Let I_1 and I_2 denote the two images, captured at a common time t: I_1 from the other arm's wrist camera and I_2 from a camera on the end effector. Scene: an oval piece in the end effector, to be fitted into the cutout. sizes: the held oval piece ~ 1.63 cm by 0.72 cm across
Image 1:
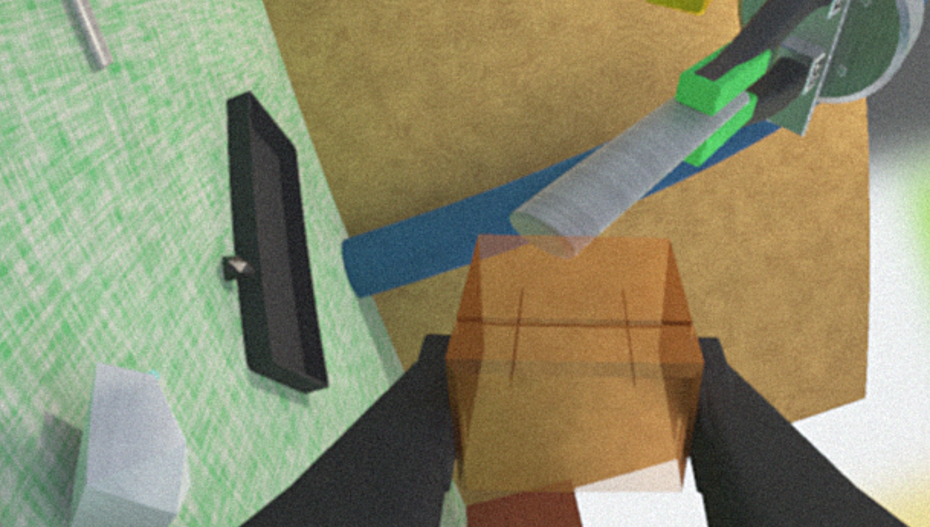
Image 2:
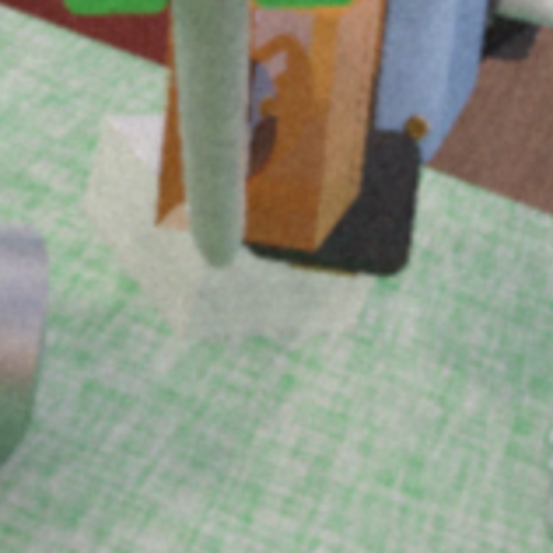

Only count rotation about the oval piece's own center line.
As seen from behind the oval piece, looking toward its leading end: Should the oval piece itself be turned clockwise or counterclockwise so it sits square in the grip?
Clockwise
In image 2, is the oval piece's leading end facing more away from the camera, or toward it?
Away
